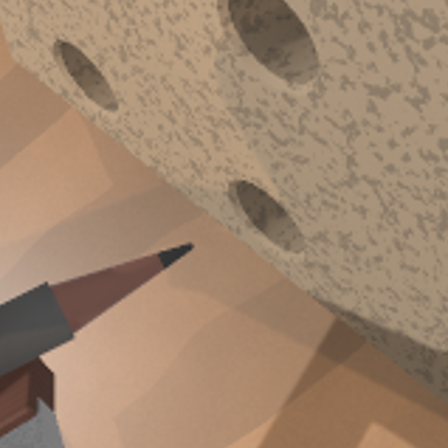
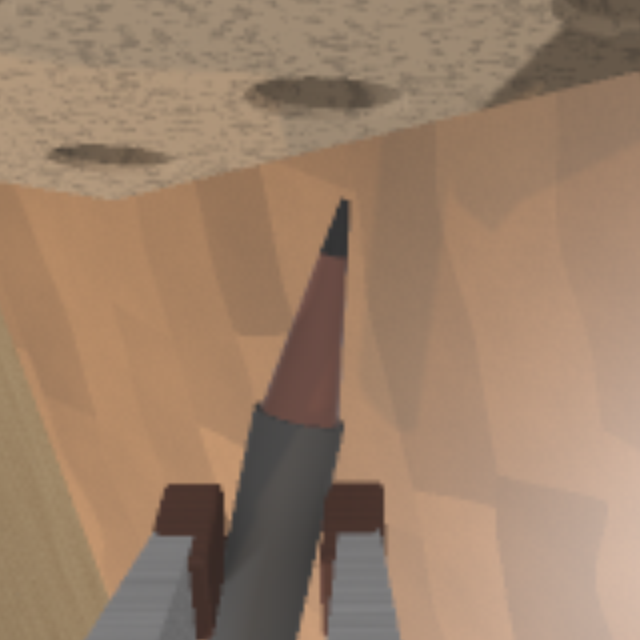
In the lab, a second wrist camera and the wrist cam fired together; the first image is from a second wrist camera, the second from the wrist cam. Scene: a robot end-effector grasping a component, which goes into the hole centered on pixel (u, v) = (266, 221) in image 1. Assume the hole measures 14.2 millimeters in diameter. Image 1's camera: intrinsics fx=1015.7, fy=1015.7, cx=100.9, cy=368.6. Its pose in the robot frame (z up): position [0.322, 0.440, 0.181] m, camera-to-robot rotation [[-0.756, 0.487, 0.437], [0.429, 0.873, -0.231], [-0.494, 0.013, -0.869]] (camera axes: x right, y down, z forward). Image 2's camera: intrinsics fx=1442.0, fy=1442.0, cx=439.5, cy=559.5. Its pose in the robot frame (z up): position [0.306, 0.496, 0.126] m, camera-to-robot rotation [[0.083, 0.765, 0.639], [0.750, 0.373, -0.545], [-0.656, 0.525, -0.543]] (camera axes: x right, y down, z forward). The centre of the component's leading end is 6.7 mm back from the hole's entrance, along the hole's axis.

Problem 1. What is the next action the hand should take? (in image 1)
Swing the component's back end 17 deg toward the bottom of the picture and 8 deg toward the viewer, pivoting on its leading end. Move the component 5.2 mm toward the bottom of the picture and 13.3 mm toward the viewer. Then guide it straight in.
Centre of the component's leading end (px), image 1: (192,245)
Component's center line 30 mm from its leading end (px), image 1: (27,326)
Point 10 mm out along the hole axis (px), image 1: (220,264)
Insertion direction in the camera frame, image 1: [0.72, -0.67, 0.17]
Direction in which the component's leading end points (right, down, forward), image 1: [0.90, -0.44, 0.03]
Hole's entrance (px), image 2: (327,100)
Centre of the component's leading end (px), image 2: (345,199)
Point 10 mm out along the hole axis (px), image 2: (325,205)
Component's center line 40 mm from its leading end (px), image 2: (271,549)
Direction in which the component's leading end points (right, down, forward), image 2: [0.23, -0.93, -0.29]
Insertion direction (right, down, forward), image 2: [0.03, -1.00, -0.06]
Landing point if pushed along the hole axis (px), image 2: (347,135)
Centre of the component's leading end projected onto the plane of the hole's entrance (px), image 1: (221,218)
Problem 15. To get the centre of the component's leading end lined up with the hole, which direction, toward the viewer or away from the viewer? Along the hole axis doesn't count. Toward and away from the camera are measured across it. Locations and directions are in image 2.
Toward
